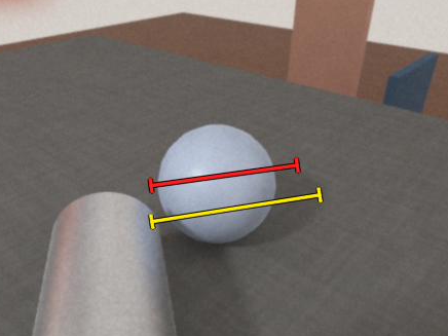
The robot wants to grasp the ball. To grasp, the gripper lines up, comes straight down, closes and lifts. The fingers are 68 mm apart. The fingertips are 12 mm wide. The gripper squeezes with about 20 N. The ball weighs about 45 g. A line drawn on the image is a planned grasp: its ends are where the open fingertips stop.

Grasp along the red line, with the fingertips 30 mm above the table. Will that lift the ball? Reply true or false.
true
